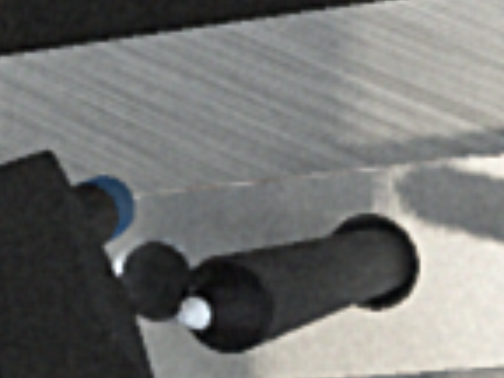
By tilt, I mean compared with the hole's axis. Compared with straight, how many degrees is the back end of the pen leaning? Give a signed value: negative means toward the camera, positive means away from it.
-6°
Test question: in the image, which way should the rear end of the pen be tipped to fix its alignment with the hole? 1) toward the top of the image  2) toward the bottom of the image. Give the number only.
1
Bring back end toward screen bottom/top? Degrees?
Toward screen top, 5°
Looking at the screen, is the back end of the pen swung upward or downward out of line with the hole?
downward
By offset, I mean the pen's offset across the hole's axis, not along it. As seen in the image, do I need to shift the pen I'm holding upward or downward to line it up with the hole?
downward
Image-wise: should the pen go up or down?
Down
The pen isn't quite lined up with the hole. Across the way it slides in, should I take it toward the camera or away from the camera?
toward
